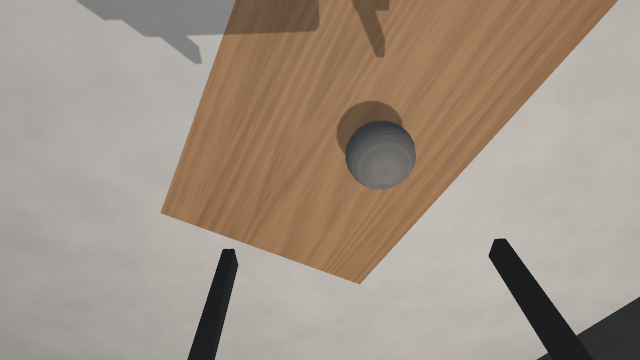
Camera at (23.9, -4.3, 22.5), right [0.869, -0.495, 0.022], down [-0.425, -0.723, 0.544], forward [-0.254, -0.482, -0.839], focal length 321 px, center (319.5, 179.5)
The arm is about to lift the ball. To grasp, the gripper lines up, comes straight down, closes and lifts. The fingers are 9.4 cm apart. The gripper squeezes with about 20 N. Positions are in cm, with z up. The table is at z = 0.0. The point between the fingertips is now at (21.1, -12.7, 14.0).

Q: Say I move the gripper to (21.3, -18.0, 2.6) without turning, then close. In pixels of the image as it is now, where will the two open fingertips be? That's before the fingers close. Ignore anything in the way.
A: (312, 185) and (437, 180)

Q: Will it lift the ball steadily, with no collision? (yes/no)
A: no

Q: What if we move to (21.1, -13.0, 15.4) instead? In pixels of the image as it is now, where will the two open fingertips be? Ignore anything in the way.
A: (232, 291) and (511, 280)

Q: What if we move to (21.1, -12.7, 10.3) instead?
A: (252, 197) and (453, 190)
